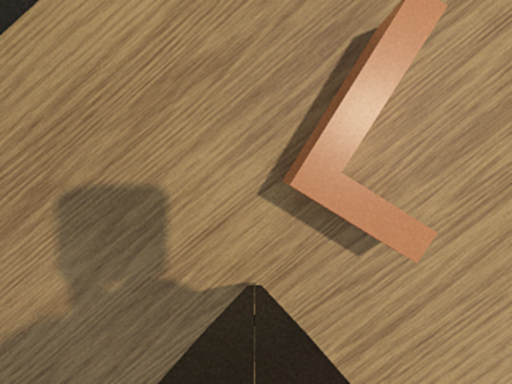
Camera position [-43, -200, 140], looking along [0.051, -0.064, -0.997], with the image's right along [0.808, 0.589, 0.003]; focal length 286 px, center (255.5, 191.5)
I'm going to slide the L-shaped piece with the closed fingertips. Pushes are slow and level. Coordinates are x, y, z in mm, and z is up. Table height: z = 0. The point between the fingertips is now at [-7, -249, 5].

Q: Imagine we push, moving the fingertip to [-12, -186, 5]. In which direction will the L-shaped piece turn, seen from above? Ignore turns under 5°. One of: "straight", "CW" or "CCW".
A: straight
